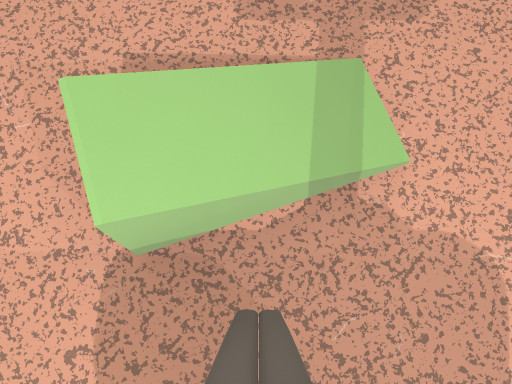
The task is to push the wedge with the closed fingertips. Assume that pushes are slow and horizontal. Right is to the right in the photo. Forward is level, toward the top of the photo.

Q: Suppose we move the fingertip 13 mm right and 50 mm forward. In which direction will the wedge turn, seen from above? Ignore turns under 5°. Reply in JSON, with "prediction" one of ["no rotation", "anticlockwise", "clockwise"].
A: {"prediction": "anticlockwise"}

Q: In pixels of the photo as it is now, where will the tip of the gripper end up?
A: [298, 162]

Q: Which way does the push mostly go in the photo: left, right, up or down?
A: up

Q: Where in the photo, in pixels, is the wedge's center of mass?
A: [213, 149]

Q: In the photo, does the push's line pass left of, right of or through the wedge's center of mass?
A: Right of it
